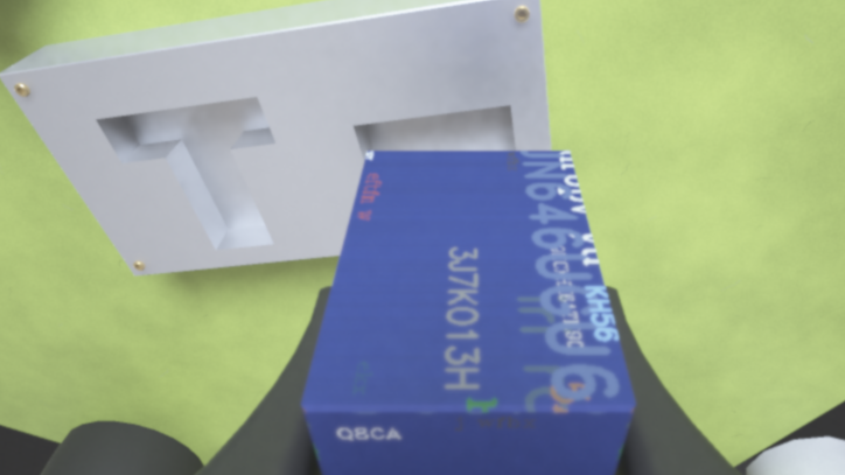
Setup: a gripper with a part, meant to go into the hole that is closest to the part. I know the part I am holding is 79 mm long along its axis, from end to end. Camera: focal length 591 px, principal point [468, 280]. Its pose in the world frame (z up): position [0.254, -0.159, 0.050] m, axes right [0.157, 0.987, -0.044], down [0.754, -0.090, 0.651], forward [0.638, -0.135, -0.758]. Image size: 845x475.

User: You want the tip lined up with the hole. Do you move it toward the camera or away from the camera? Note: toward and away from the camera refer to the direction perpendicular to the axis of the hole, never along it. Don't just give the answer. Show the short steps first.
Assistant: Tip at [468, 196], hole at [439, 156]
Gap along the axis ≈ 43.3 mm
Pushed straight in, it lands at [474, 123]
Its miss has a component of 37.2 px toward the camera
Scale that way ≈ 2.78 px/mm
Offset = 37.2 / 2.78 = 13.4 mm
So: Away
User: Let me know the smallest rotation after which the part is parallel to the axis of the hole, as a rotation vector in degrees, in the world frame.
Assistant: [2, -1, 0]
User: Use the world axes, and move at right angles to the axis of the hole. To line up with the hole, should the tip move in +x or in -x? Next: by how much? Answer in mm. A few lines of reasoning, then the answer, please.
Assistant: Move right ≈ -10.1 mm, along [0.28, 0.96, 0.00]
Move away from the camera ≈ 13.4 mm, along [0.96, -0.28, 0.00]
x: -10.1 × 0.28 + 13.4 × 0.96 = 10.0 mm
So: +x, 10.0 mm
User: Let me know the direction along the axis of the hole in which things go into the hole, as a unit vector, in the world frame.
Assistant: [0.00, 0.00, -1.00]
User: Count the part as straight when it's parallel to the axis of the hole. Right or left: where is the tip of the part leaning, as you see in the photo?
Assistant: left
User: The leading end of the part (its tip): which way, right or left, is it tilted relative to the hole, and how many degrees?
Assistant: Left, 3°
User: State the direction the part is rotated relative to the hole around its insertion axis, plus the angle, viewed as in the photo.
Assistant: clockwise, 9°
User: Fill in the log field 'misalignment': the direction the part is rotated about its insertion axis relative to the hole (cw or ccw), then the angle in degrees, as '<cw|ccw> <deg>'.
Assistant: cw 9
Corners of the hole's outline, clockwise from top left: [353, 125], [510, 105], [520, 185], [376, 201]
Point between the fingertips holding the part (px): [468, 291]
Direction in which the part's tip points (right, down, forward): [0.00, -0.66, 0.75]
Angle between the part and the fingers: 18°
